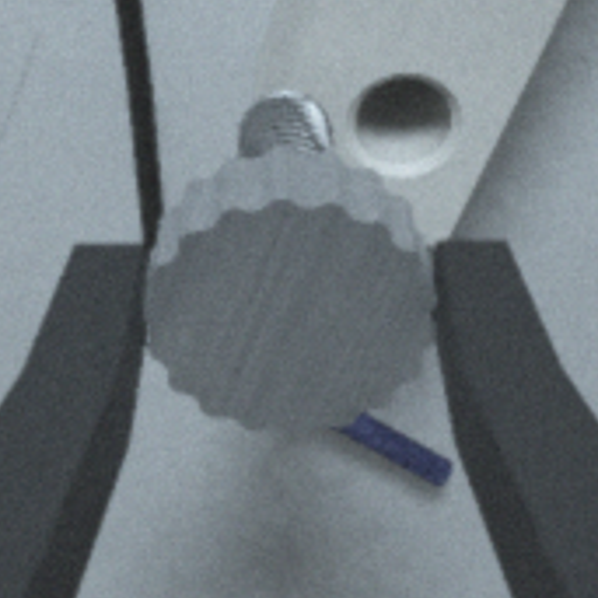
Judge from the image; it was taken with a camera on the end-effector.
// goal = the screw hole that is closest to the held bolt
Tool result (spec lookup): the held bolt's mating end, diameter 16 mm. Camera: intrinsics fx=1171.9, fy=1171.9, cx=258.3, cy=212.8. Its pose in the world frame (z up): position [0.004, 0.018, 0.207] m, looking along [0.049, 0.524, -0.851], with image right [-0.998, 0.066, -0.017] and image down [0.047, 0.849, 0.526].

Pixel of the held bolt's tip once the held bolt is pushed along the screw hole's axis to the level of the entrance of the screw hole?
(285, 126)
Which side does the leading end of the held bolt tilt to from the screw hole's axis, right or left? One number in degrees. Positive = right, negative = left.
-0.5
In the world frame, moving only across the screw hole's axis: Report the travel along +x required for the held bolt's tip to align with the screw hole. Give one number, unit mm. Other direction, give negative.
-20.0
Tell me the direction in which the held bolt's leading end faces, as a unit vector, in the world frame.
[0.01, -0.01, -1.00]
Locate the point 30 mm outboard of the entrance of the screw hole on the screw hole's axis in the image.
(421, 220)
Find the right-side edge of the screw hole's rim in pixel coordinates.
(452, 121)
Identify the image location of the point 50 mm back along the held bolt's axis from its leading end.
(289, 308)
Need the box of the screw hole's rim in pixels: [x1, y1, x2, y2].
[354, 82, 452, 168]
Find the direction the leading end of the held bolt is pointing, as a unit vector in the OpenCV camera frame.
[0.01, -0.53, 0.85]
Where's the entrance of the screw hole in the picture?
(403, 126)
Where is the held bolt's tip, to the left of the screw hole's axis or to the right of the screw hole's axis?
Left
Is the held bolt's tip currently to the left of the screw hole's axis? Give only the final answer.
Yes
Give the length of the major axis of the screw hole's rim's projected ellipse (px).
98 px
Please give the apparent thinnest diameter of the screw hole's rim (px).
86 px
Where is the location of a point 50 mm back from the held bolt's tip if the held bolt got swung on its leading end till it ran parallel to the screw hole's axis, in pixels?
(286, 306)
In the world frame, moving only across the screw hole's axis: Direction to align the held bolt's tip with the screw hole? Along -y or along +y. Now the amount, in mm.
+y, 1.1 mm
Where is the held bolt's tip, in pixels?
(285, 130)
